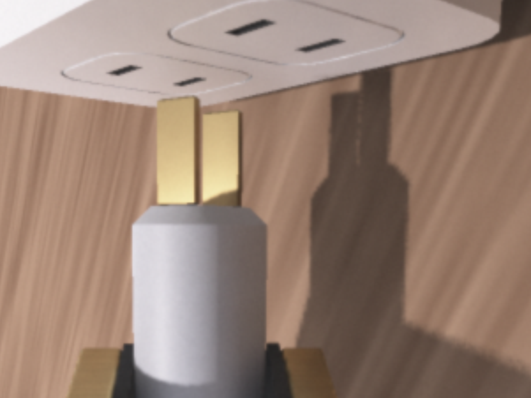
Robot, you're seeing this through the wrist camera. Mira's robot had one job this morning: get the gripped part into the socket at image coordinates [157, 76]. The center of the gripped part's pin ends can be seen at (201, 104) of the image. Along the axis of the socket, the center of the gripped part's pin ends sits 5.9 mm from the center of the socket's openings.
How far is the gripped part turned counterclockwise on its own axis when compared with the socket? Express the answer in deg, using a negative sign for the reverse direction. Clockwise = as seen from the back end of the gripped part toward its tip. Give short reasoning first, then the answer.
Across its tip, its midline runs from (183, 106) to (219, 102)
Matched to the socket, that would run from (188, 107) to (215, 101)
So it's rolled about 20° clockwise
Answer: -20
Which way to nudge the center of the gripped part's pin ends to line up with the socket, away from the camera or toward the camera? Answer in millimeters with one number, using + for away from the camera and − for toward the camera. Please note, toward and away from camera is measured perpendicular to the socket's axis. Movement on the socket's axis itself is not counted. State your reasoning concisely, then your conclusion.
Tip at (201, 104), socket at (157, 76)
Gap along the axis ≈ 5.9 mm
Pushed straight in, it lands at (201, 63)
Its miss has a component of 13.2 px toward the camera
Scale that way ≈ 1.52 px/mm
Offset = 13.2 / 1.52 = 8.7 mm
Answer: 8.7
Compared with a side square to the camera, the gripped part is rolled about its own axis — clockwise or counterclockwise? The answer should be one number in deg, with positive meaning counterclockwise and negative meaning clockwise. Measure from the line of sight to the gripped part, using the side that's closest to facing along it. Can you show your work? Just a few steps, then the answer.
Across its tip, its midline runs from (183, 106) to (219, 102)
Square to the camera, that would run from (180, 104) to (222, 104)
So it's rolled about 32° counterclockwise
Answer: 32
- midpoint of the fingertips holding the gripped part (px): (201, 379)
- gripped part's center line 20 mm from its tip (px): (201, 240)
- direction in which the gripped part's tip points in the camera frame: [0.00, -0.99, -0.15]
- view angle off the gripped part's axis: 80°
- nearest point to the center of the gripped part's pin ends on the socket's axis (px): (158, 114)
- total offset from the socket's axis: 10.9 mm
